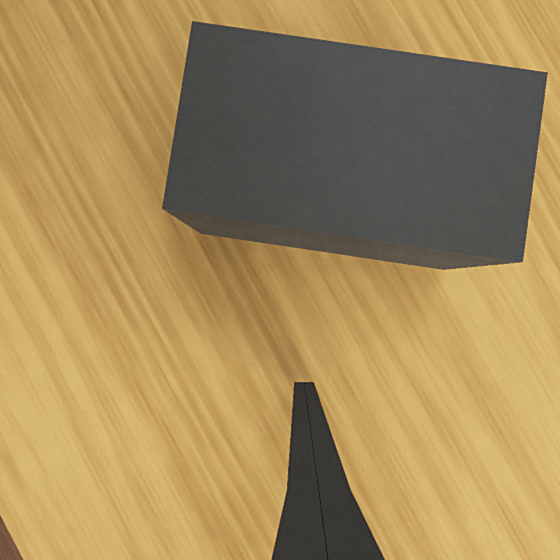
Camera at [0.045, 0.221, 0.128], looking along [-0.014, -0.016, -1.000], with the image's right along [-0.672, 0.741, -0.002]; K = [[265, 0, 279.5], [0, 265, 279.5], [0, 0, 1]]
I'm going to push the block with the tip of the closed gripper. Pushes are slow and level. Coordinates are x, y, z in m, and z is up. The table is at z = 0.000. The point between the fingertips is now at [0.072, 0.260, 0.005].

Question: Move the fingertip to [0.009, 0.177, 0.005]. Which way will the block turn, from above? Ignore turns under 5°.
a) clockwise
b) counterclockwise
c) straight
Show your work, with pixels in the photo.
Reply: The push goes from [303, 386] to [261, 165].
In the photo, it goes mostly up.
The center of mass is at [341, 168]. Projected to the push's height, it's at [333, 183].
The push's line passes left of the center of mass.
Pushing up, left of the center of mass, turns it clockwise.
Answer: a
